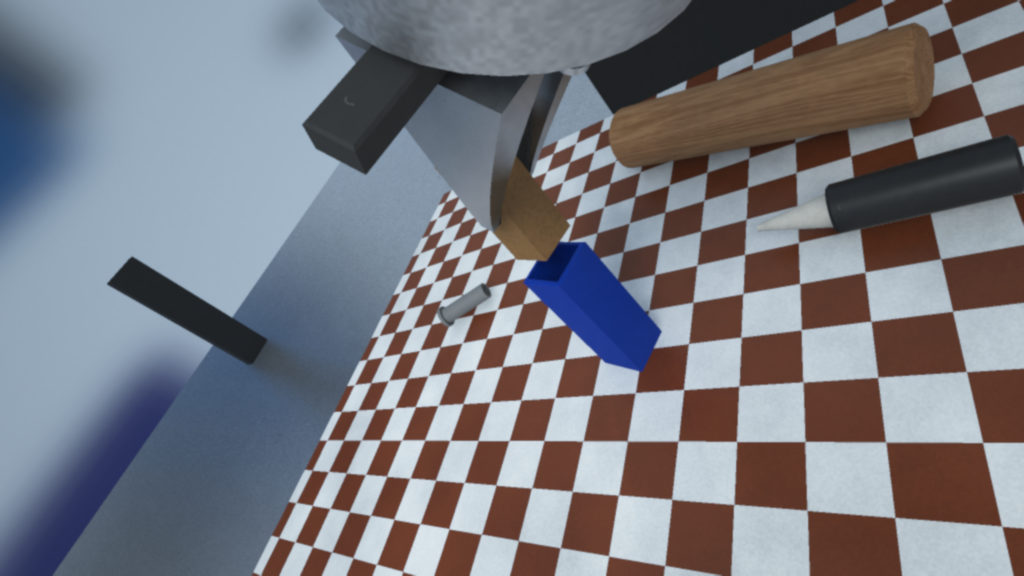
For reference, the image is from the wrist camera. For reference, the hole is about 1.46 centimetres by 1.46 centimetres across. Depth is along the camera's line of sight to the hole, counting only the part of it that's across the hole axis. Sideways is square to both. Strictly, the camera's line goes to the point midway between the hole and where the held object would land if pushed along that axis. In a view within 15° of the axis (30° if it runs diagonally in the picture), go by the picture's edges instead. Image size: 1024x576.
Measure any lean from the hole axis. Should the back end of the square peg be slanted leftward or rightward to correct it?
It should be slanted leftward.
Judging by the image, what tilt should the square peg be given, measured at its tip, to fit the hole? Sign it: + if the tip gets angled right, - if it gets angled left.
2°
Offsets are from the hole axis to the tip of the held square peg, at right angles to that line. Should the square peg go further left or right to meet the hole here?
left
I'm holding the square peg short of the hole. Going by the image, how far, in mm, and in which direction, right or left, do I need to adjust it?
1.9 mm, left
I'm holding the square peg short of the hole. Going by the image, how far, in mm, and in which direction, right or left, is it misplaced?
1.9 mm, right
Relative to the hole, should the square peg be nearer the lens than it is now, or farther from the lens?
Farther
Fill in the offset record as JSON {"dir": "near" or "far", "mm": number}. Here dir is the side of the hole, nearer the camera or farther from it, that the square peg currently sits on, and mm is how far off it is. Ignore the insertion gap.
{"dir": "near", "mm": 3.4}
